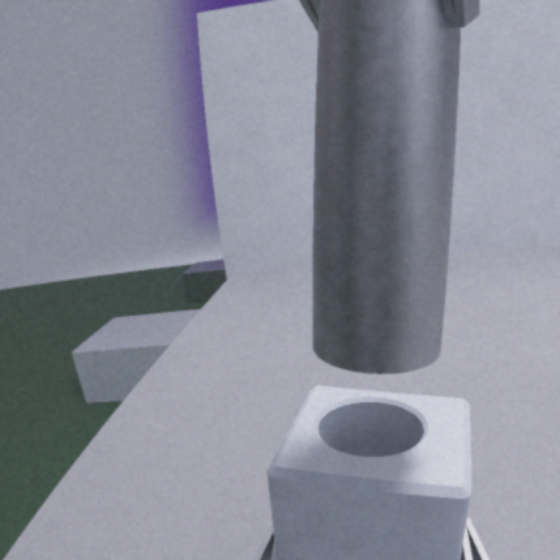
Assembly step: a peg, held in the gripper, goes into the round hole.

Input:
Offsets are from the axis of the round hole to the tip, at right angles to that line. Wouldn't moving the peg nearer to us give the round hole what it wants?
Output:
No
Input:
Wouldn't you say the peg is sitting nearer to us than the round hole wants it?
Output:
Yes
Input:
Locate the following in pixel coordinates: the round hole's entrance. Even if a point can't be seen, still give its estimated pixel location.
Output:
(371, 424)
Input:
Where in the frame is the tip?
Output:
(376, 346)
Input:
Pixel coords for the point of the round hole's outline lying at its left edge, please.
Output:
(318, 422)
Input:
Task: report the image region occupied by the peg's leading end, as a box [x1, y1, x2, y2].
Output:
[313, 324, 440, 374]
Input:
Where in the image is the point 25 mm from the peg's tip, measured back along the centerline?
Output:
(381, 230)
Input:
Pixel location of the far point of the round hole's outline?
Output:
(372, 398)
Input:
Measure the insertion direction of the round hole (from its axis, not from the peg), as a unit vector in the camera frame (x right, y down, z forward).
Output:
[-0.03, 0.94, 0.34]
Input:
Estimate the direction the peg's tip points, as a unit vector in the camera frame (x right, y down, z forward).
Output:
[-0.04, 0.95, 0.32]
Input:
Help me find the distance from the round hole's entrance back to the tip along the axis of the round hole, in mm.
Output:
27.9
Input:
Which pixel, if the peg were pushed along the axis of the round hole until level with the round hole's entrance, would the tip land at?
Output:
(373, 454)
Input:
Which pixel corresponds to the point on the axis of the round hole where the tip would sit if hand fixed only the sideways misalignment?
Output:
(373, 323)
